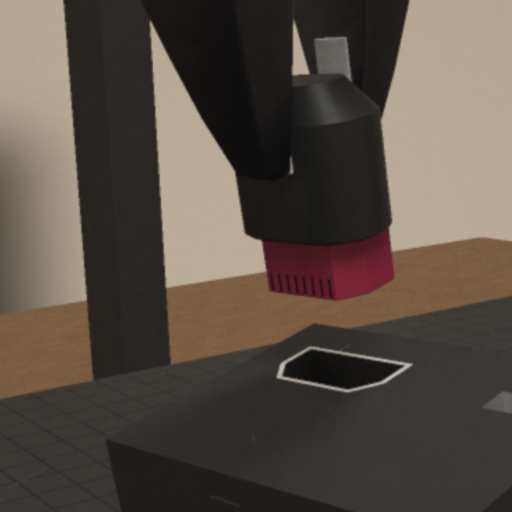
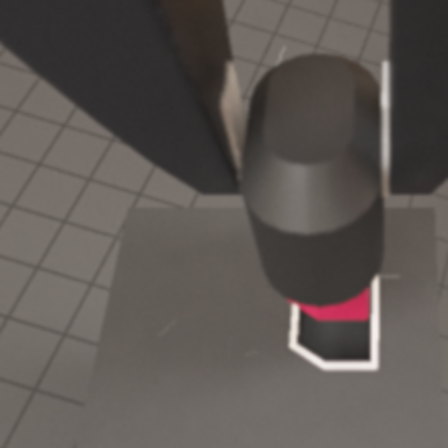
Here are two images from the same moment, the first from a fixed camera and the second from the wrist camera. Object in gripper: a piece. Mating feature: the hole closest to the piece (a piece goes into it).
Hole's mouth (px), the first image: (335, 369)
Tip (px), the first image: (324, 285)
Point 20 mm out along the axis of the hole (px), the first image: (322, 270)
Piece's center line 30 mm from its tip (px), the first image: (302, 124)
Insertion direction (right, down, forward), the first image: [0.15, 0.92, 0.35]
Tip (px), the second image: (329, 255)
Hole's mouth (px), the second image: (335, 302)
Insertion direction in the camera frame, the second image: [0.00, 0.57, 0.82]
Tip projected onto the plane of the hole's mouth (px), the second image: (335, 302)
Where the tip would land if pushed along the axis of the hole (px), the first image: (335, 369)
